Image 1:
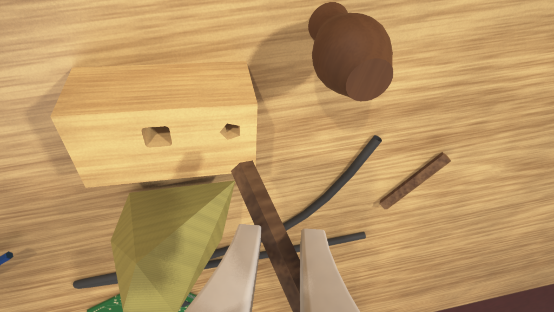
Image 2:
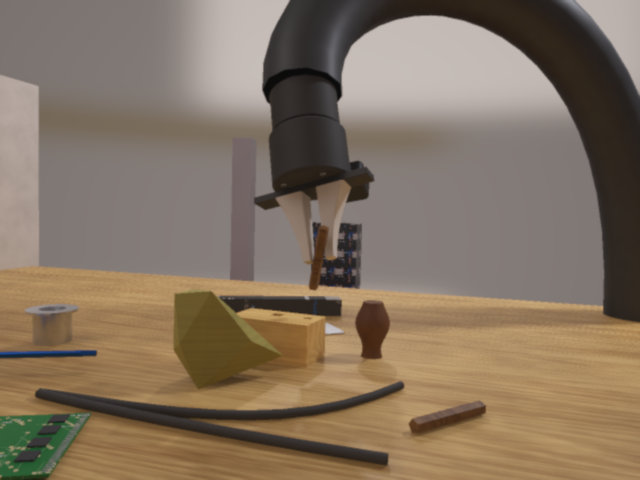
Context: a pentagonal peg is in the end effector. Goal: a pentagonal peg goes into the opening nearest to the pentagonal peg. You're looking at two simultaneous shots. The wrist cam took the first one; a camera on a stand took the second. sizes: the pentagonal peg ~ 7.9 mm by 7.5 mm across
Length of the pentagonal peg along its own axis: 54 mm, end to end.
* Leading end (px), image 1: (242,166)
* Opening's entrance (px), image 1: (230,131)
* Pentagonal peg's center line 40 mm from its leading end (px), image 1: (296,284)
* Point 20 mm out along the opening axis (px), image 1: (236,168)
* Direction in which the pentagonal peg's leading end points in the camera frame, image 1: [-0.42, -0.82, 0.38]
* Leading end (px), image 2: (313,288)
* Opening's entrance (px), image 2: (308,318)
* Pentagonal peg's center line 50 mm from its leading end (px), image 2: (323,232)
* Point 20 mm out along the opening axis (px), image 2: (308,293)
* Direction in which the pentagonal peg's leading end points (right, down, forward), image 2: [-0.16, 0.89, 0.44]
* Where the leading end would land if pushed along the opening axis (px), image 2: (312,317)
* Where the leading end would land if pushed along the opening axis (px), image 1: (234,122)
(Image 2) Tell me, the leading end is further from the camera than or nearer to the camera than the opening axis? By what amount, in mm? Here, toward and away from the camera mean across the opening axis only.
Further, 3.4 mm
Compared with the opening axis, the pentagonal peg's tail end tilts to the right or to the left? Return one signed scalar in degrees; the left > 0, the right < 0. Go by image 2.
-7
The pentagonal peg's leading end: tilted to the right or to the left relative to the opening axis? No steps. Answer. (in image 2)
Left
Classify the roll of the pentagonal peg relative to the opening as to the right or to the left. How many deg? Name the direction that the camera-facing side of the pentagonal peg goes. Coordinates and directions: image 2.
0 degrees
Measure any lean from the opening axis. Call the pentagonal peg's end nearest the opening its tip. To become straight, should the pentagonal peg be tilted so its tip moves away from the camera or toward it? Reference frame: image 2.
It should be tilted so its tip moves toward the camera.
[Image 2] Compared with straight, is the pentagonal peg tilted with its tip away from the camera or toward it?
It's tilted with its tip away from the camera.
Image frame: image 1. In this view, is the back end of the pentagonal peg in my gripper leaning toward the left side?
No
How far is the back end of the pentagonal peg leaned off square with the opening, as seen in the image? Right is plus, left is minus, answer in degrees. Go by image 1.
14°
